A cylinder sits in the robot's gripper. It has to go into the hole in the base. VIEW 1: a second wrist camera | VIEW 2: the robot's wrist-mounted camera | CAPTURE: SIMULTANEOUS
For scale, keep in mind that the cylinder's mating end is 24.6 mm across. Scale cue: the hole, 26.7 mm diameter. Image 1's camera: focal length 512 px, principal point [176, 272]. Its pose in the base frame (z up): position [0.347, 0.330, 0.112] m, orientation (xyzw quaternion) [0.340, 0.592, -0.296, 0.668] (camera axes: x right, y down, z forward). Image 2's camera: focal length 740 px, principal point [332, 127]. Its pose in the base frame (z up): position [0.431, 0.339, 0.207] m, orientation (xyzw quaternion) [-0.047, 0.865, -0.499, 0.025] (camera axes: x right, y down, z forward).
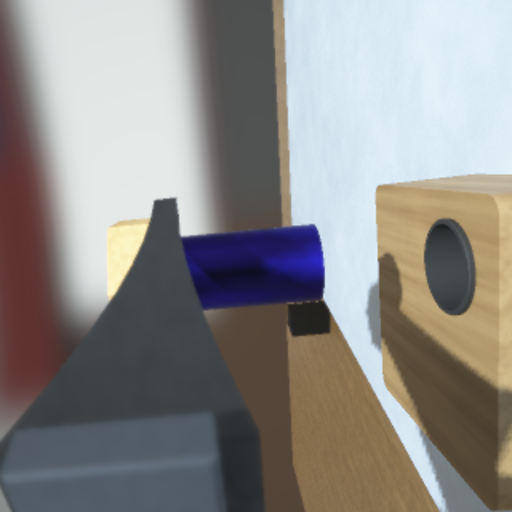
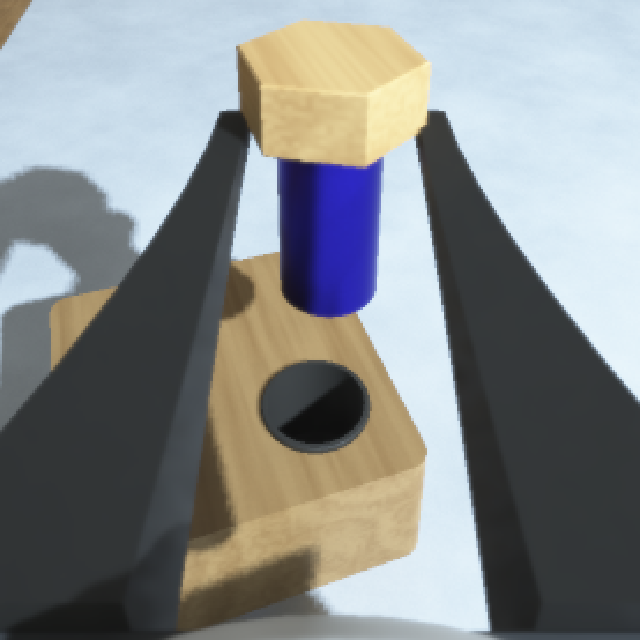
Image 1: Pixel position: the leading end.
[315, 262]
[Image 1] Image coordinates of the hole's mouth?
[444, 267]
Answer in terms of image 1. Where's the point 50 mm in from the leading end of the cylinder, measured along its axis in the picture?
[160, 276]
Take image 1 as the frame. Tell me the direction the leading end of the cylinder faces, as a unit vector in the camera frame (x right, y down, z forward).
[0.99, -0.09, -0.08]
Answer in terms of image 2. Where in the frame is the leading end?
[328, 283]
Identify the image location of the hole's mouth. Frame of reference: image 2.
[315, 401]
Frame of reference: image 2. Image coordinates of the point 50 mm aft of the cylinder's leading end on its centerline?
[330, 108]
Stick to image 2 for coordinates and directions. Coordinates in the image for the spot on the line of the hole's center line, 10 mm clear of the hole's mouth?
[315, 375]
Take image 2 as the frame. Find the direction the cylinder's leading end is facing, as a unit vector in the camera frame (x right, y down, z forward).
[-0.01, 0.87, 0.49]
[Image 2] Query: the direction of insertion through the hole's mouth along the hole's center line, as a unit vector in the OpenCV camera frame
[0.00, 0.87, 0.50]
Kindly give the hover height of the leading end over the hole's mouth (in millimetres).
38.0 mm
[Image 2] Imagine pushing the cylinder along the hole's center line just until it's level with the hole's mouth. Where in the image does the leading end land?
[328, 386]
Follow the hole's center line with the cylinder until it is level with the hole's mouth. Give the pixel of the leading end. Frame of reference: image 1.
[438, 249]
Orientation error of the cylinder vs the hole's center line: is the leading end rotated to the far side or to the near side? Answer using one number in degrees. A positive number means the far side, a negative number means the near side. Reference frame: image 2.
-1
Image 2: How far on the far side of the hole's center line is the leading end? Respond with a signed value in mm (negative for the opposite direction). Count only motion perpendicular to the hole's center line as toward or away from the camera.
5.1
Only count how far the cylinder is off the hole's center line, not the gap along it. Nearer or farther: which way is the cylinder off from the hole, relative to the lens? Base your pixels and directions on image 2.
Farther
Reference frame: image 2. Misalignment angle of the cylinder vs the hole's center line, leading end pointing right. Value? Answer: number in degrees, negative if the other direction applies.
-1
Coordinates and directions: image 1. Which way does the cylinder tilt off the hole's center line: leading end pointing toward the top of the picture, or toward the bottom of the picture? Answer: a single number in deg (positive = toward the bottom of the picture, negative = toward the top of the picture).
1
